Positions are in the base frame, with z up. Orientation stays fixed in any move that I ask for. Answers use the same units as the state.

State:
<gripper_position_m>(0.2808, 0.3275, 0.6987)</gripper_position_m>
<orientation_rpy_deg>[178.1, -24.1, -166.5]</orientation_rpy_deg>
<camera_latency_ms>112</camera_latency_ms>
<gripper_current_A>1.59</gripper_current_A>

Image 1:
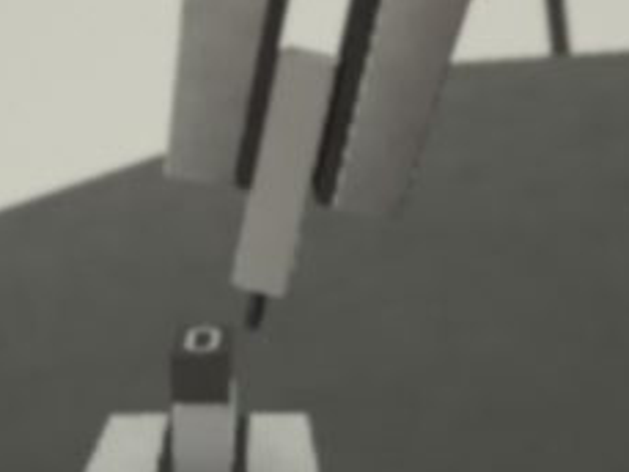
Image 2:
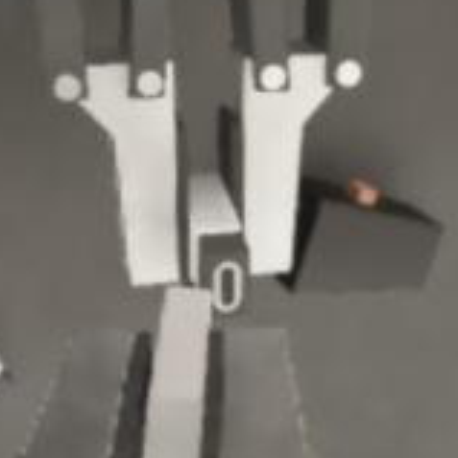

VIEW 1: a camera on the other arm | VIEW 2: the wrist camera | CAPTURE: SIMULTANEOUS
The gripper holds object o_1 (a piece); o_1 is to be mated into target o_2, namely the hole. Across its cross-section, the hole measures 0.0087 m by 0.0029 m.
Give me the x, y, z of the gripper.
(0.2808, 0.3275, 0.6987)
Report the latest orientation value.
[178.1, -24.1, -166.5]
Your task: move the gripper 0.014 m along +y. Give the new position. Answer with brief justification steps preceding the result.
Now at (0.2808, 0.3275, 0.6987)
Move by (0.0000, 0.0140, 0.0000)
x: 0.2808 + 0.0000 = 0.2808
y: 0.3275 + 0.0140 = 0.3415
z: 0.6987 + 0.0000 = 0.6987
Final answer: (0.2808, 0.3415, 0.6987)
